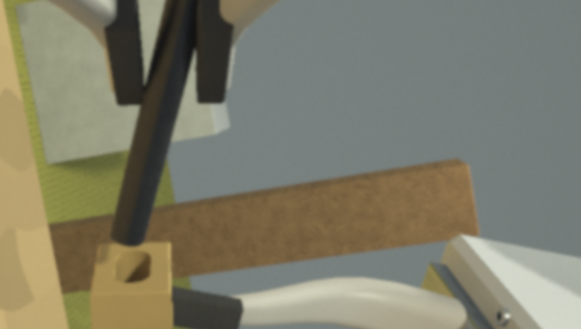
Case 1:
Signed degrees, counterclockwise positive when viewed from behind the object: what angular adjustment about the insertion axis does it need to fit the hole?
+4
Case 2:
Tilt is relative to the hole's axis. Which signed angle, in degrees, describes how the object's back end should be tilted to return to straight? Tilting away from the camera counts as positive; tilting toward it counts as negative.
+11°
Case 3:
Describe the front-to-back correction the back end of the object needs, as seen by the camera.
Leaning away from the camera
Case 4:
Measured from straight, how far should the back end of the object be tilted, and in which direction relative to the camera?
11°, away from the camera
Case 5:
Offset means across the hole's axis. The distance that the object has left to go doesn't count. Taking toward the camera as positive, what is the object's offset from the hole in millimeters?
5.3 mm
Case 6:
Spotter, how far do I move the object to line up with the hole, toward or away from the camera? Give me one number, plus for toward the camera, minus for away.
-5.3 mm
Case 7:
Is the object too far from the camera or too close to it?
Too close to the camera, by 5.3 mm.
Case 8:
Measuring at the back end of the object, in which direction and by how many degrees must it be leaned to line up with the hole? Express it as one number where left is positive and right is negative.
+14°
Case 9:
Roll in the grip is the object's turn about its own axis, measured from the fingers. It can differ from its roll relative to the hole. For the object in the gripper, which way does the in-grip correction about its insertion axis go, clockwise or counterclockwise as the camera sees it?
counterclockwise
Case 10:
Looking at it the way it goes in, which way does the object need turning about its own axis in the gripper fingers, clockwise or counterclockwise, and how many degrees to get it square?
6° counterclockwise
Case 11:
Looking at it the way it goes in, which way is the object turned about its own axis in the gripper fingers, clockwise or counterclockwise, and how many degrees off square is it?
6° clockwise
